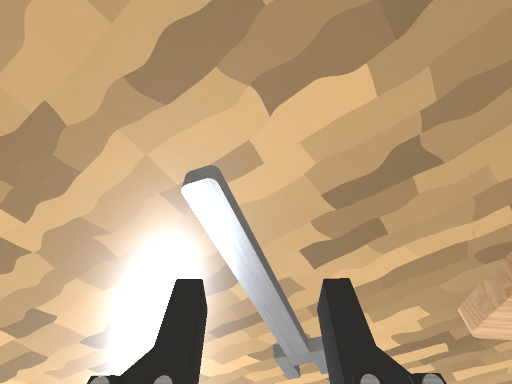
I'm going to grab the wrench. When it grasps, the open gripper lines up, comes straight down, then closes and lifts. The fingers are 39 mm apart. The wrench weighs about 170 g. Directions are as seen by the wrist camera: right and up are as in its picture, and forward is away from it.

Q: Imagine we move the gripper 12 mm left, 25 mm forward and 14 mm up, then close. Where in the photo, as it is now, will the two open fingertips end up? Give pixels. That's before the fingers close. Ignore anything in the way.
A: [186, 243] and [279, 243]

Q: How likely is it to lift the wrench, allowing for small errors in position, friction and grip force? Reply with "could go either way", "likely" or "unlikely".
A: likely

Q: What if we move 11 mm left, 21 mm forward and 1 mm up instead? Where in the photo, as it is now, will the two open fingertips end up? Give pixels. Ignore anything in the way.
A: [186, 276] and [282, 275]

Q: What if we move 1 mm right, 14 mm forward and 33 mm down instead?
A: [214, 369] and [315, 368]

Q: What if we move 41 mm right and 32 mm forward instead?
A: [310, 272] and [398, 271]
